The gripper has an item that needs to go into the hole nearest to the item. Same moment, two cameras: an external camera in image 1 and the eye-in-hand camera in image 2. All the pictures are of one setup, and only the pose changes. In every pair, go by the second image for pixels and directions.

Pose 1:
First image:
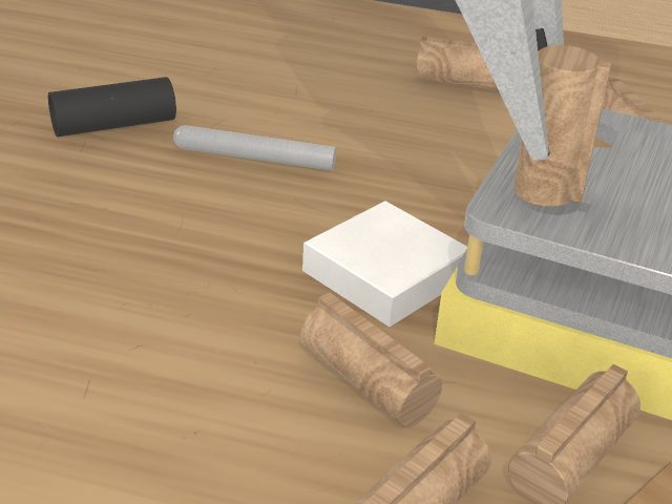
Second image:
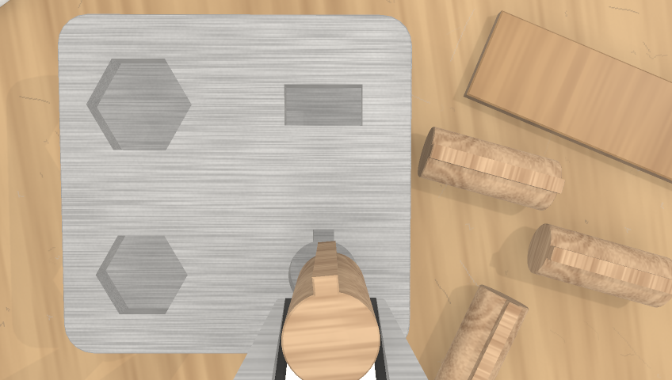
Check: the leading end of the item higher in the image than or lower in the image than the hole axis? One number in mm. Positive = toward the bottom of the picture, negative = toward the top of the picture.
+2.5
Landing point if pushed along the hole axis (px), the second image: (330, 283)
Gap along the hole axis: 3.2 mm

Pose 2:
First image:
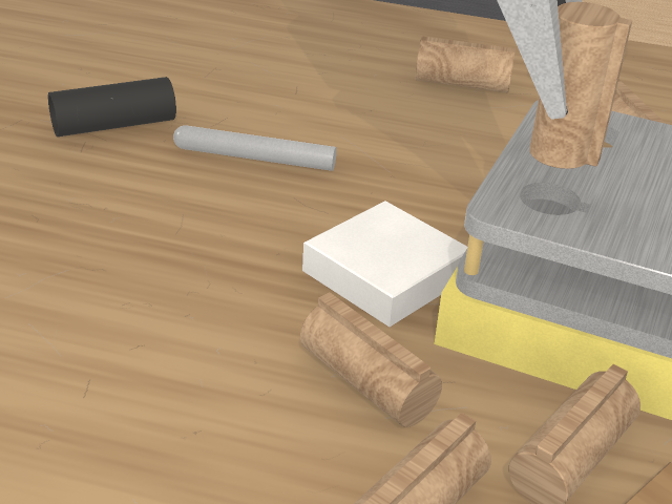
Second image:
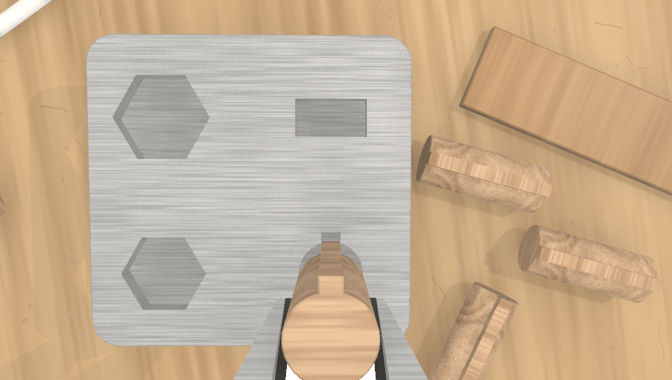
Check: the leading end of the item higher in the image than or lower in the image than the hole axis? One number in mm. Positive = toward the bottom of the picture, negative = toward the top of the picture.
0.0
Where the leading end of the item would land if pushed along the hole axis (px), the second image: (330, 273)
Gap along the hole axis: 17.3 mm
